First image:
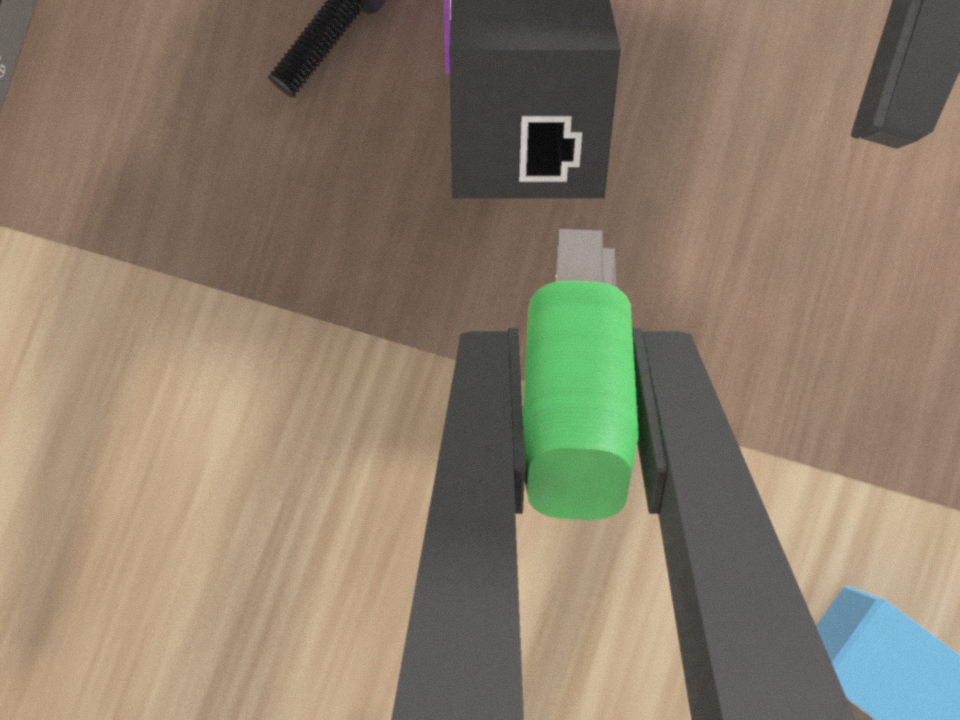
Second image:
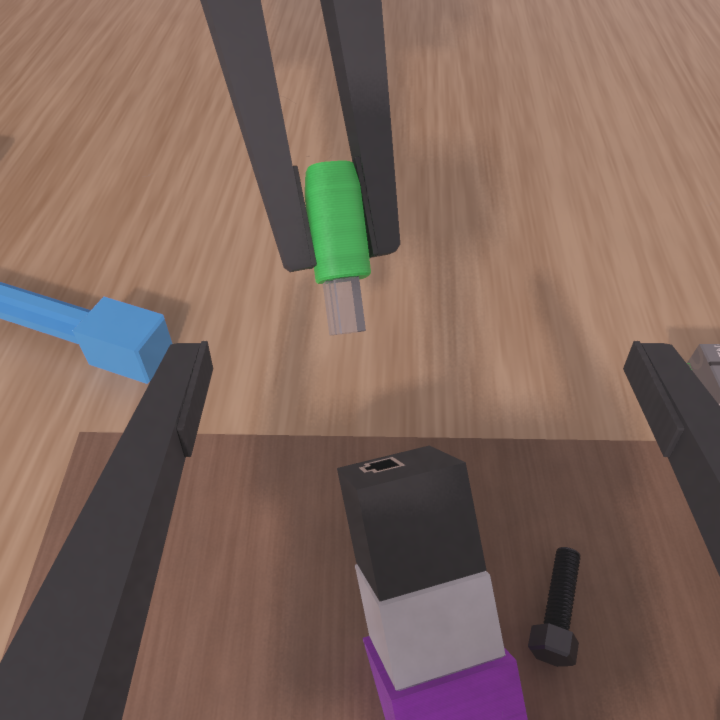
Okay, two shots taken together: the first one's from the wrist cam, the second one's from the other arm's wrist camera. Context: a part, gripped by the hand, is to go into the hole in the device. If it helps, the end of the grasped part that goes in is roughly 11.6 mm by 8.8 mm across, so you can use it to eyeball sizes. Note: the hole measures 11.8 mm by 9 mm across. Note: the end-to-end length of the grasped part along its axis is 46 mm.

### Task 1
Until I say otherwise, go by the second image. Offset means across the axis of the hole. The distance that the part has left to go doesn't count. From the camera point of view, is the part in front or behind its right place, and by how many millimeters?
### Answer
In front, 5.4 mm
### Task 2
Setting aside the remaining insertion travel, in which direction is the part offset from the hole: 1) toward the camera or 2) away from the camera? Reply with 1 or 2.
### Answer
1
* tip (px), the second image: (350, 333)
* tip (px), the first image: (578, 258)
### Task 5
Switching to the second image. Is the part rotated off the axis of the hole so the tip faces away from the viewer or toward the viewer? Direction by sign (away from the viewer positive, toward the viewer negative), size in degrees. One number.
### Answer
-0.8
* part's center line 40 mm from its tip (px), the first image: (578, 451)
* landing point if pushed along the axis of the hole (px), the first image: (562, 126)
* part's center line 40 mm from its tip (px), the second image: (331, 189)
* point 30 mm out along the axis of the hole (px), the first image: (553, 247)
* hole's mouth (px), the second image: (383, 464)
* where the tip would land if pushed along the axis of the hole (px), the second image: (377, 470)
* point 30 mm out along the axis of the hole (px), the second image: (363, 363)
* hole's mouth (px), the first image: (544, 149)
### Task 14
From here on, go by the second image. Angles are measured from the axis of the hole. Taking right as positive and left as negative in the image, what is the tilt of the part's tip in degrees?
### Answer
-4.1°
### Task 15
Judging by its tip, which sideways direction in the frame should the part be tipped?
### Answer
Right
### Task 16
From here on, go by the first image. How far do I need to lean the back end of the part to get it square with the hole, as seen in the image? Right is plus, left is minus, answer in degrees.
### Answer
4.1°
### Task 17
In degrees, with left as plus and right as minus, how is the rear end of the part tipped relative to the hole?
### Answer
+4.1°
